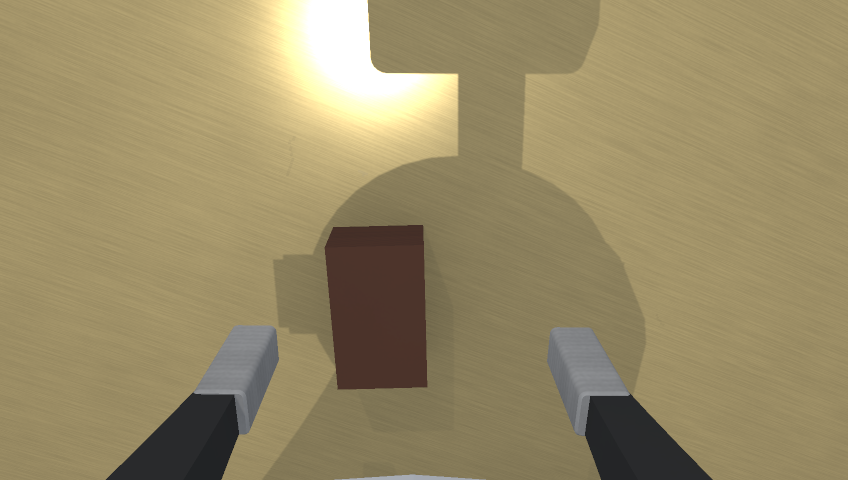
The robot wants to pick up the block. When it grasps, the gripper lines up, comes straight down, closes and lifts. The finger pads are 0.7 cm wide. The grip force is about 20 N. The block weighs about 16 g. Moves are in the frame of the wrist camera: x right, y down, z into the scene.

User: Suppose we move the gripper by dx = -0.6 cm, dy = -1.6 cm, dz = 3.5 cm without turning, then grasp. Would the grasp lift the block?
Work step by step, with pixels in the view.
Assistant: Open fingertips: (289, 264) and (499, 266)
Their height above the table: 0.3 cm
Way in: clear.
The fingers overlap it by 1.3 cm from their tips.
Width at the pads: 2.5 cm
Once gripped, the pads press on it head-on.
Weight: about 16 g
Center of mass: (380, 307), 1.1 cm horizontally from the middle of where it's gripped
The pads can hold that.
Answer: Yes

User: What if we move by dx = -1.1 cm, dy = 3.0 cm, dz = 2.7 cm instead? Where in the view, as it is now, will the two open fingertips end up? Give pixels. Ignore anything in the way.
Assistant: (264, 437) and (485, 437)
